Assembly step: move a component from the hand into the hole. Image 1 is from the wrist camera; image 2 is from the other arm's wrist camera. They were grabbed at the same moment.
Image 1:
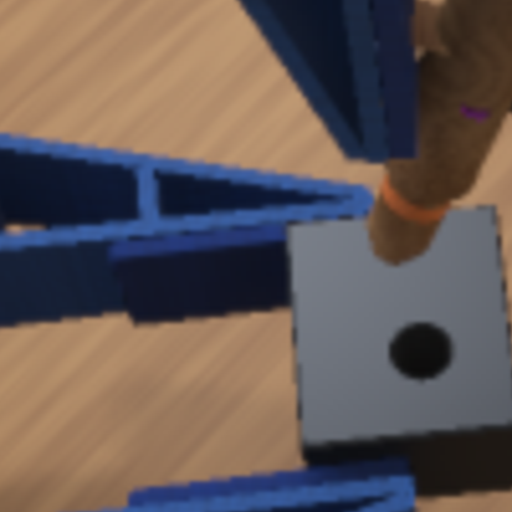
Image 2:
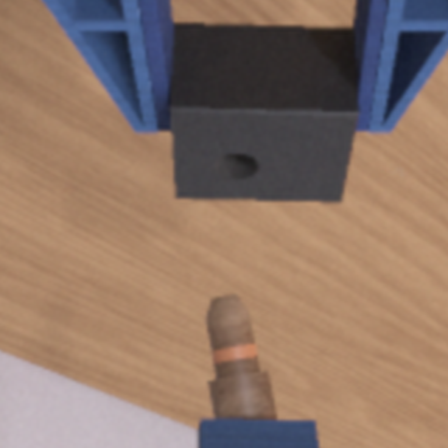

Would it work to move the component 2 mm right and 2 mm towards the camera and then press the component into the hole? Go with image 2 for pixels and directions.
No. That move goes the wrong way. Tilt the component's back end 11 degrees left and 23 degrees towards the camera, pivoting on its tip. Move the component 2 mm right and 2 mm away from the camera. Then slide it straight in.
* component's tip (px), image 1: (390, 250)
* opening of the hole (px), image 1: (421, 351)
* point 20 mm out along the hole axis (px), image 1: (408, 251)
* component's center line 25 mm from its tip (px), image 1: (481, 46)
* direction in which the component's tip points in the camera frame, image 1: [-0.36, 0.56, 0.74]
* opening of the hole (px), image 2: (236, 166)
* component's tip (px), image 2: (224, 297)
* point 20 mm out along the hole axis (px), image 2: (235, 283)
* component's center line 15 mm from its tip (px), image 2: (243, 404)
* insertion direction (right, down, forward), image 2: [0.00, -0.89, 0.46]
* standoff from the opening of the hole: 23 mm
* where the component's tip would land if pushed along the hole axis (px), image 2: (226, 160)
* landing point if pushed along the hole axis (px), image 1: (407, 366)
